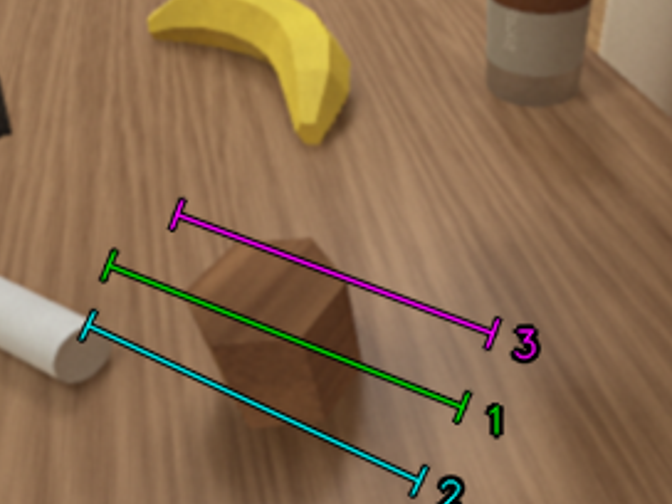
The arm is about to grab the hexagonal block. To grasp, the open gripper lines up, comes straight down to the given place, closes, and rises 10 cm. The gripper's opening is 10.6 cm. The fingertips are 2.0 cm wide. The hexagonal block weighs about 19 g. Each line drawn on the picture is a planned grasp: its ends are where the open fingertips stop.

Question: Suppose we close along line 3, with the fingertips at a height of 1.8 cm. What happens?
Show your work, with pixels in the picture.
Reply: Open fingertips: (177, 214) and (492, 333)
Way in: clear.
The fingers overlap it by 1.6 cm from their tips.
They only catch its edge, so the first finger pushes it aside.
Answer: A finger catches its edge, and pushes it aside.
